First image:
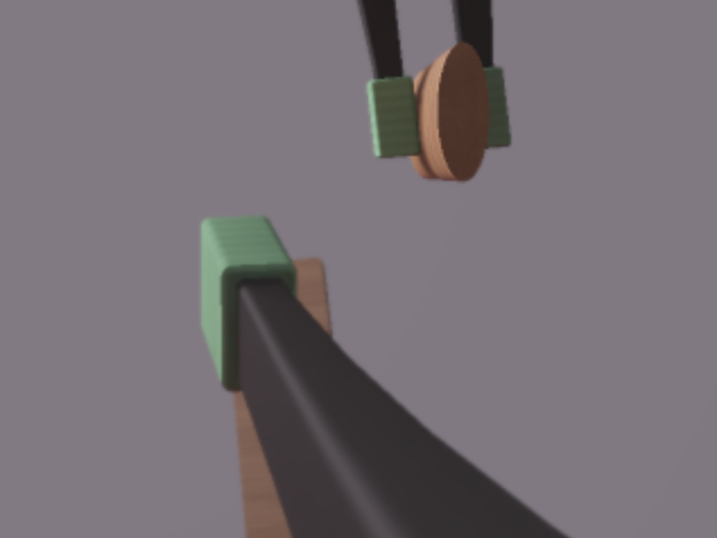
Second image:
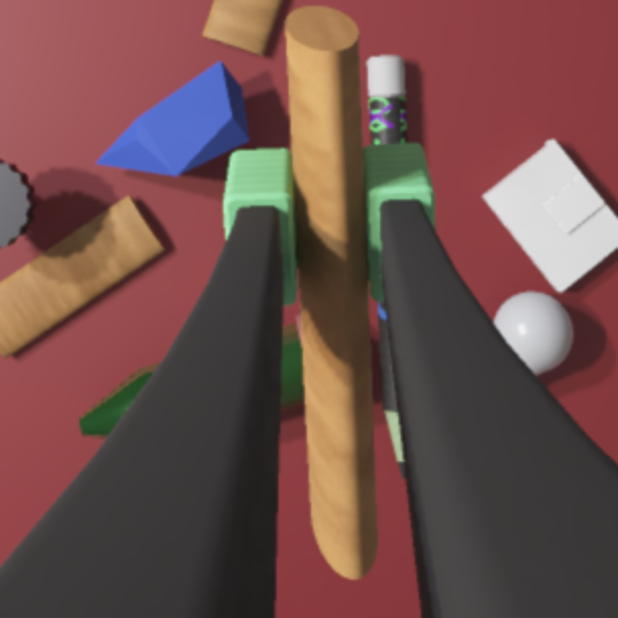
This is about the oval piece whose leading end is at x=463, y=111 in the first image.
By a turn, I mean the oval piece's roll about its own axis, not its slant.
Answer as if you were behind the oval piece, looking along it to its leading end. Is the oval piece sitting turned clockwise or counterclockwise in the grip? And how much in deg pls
Counterclockwise, 6 deg
